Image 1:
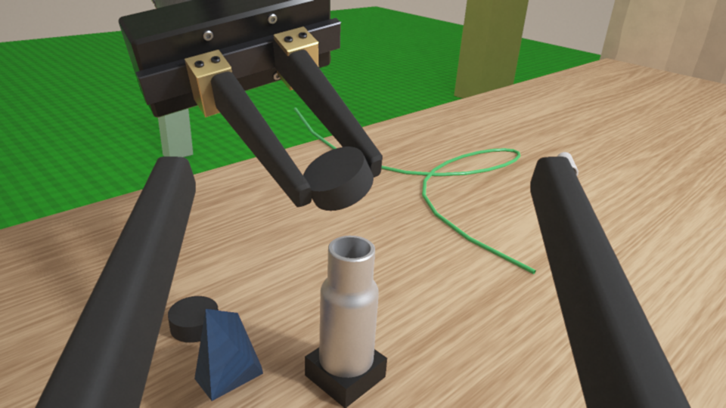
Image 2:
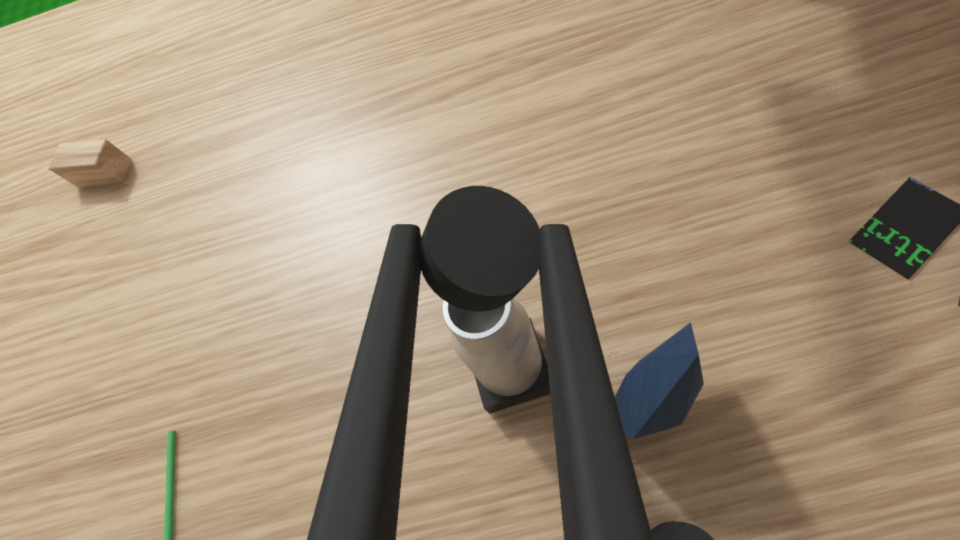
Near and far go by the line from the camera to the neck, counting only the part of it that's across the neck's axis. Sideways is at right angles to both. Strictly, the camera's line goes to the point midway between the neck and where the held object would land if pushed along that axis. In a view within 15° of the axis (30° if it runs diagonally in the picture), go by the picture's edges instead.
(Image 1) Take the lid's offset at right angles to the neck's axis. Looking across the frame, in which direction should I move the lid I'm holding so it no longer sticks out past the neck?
To the right.

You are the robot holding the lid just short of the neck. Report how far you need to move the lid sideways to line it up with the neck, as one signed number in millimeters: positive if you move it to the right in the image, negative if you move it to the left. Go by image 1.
+4.8 mm

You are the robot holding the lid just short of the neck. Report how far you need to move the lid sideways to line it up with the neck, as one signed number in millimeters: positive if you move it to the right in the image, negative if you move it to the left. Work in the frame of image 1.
+4.8 mm

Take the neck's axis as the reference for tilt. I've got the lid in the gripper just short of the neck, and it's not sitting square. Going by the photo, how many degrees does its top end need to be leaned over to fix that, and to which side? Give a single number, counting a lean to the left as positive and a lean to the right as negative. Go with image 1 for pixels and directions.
-24°

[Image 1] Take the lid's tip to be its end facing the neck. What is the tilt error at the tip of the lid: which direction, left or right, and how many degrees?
Right, 24°

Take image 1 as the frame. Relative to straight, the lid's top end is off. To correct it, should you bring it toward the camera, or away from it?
away

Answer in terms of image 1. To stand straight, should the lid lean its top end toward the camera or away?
away

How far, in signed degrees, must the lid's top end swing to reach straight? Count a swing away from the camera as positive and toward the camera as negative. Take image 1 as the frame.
+13°

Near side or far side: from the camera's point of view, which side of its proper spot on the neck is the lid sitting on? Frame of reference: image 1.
Near side

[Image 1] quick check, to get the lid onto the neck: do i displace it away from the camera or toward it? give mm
away from the camera, 3.0 mm
